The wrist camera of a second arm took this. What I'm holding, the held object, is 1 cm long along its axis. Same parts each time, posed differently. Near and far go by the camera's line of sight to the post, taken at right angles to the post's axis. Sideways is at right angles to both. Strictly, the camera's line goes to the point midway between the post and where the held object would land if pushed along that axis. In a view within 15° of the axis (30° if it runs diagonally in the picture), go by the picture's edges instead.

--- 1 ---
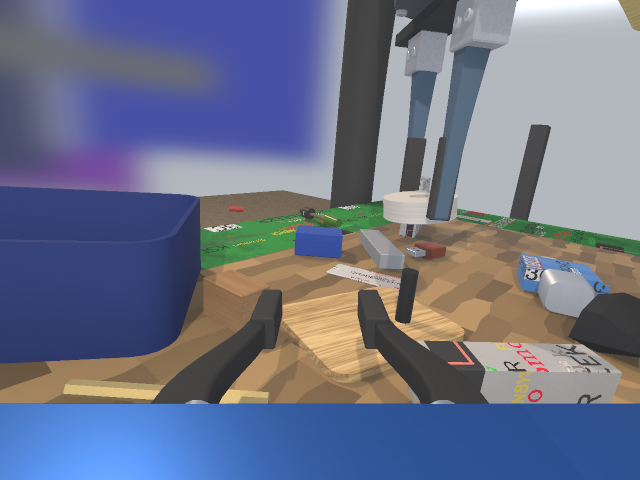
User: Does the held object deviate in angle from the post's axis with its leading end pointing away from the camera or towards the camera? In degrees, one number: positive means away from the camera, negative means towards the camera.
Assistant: 3
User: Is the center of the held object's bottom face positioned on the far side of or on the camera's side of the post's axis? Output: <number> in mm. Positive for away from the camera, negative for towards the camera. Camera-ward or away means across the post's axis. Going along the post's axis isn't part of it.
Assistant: -0.1
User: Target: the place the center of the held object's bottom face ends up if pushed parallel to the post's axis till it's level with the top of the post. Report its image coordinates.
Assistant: x=410, y=270

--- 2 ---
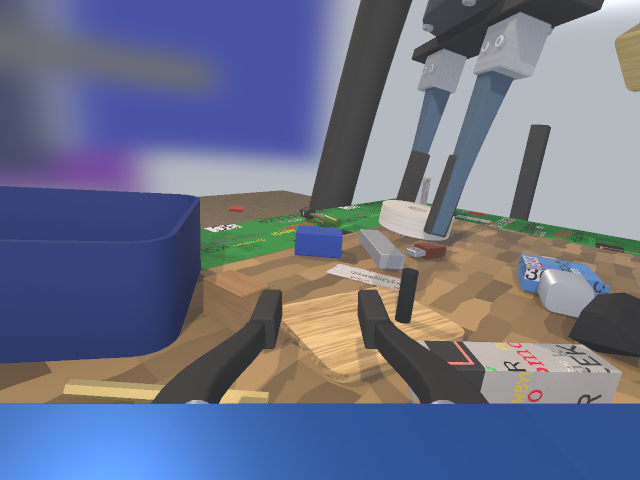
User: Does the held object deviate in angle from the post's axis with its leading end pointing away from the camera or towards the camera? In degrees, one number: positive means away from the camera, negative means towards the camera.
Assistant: 1
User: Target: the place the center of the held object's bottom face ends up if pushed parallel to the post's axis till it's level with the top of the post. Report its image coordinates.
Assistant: x=406, y=270

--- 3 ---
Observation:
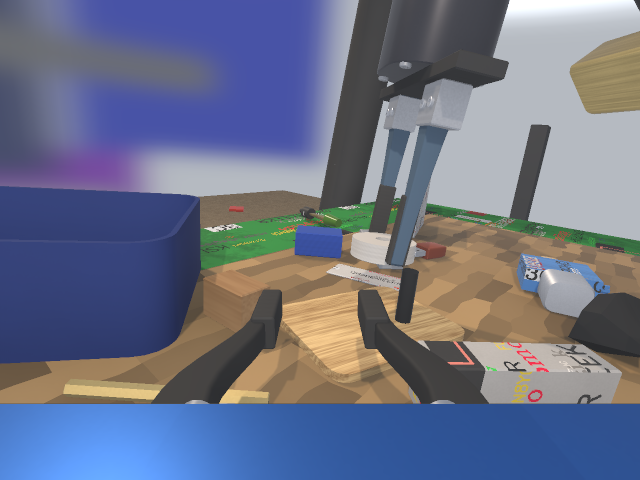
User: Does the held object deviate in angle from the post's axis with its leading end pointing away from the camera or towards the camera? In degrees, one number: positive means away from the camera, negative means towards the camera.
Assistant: -3
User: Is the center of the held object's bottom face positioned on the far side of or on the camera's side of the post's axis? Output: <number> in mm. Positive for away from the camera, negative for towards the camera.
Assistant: 10.4
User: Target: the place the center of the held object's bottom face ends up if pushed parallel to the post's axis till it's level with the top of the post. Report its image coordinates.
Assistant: x=381, y=259

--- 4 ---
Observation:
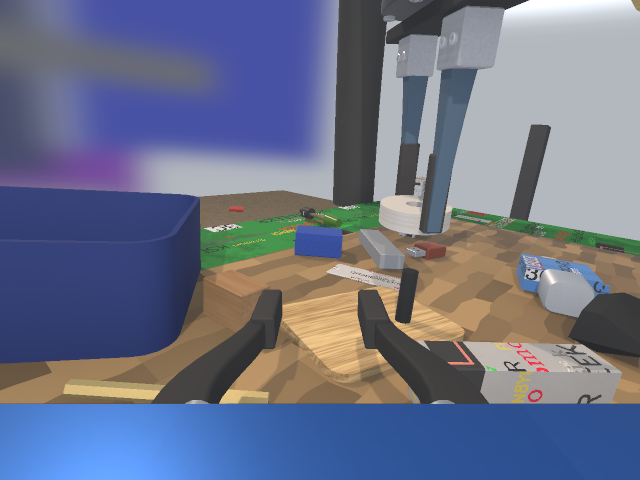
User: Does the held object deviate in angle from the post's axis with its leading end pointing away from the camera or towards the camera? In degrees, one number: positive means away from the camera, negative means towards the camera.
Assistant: 7
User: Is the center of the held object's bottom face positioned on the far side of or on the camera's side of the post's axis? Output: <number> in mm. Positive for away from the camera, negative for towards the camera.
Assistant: 3.2
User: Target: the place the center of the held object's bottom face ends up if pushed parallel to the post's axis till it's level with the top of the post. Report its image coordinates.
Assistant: x=405, y=268

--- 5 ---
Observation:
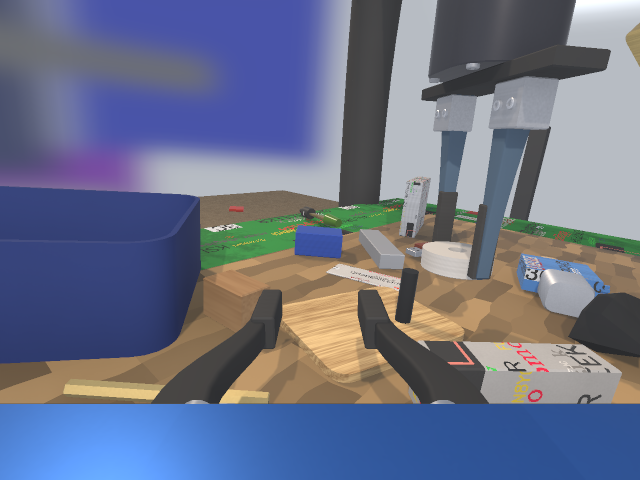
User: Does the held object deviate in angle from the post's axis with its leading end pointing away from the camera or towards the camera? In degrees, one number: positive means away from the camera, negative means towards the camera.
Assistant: -1
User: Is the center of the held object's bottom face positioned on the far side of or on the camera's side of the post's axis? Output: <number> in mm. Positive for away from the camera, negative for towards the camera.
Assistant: 9.8
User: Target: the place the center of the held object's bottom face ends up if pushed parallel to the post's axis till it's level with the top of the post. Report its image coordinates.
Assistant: x=454, y=272

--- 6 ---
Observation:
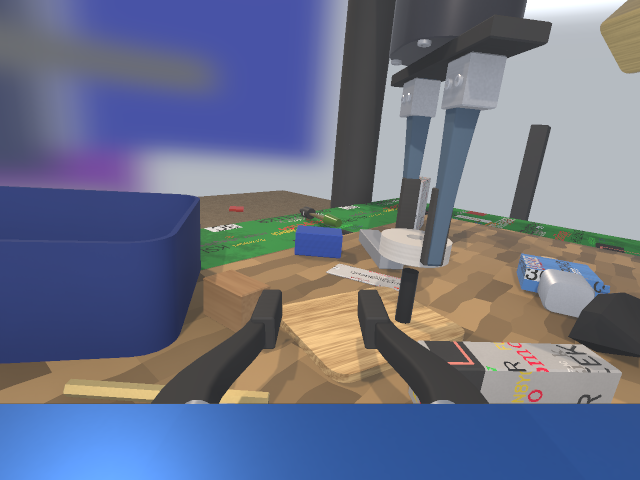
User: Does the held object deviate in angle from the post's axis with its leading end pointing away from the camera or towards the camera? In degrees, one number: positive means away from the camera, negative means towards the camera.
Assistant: 0
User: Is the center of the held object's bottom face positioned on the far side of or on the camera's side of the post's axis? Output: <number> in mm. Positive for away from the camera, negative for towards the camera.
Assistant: 0.0
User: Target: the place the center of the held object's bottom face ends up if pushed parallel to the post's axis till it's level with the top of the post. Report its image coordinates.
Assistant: x=410, y=270

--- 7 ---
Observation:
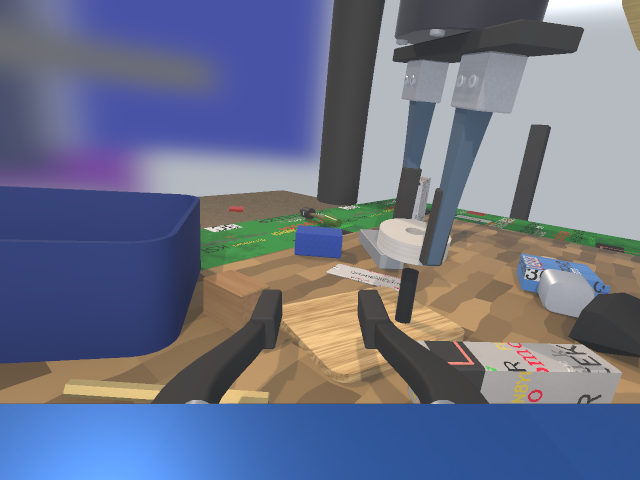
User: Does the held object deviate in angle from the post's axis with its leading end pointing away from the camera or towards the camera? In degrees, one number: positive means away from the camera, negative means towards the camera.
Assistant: 8
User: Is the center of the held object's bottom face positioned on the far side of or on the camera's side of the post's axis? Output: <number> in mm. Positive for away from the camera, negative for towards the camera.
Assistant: -0.9
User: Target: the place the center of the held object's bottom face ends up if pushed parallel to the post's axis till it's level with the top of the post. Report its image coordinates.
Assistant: x=407, y=270
